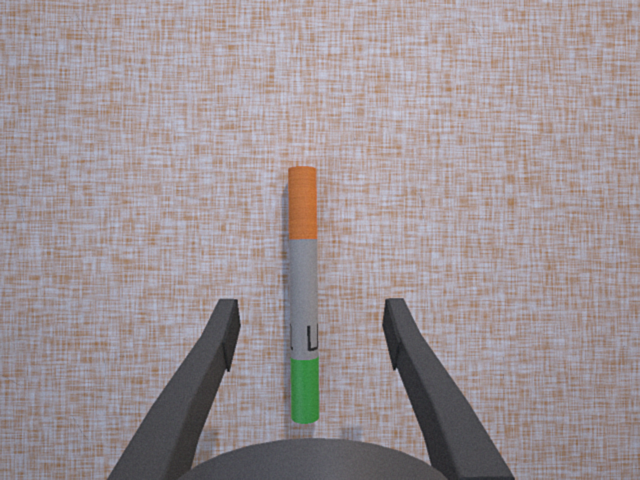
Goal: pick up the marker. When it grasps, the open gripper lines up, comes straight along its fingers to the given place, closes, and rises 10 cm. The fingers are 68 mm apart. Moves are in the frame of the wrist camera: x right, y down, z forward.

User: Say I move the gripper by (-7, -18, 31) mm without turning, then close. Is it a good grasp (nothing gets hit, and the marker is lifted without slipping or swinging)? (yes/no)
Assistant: yes
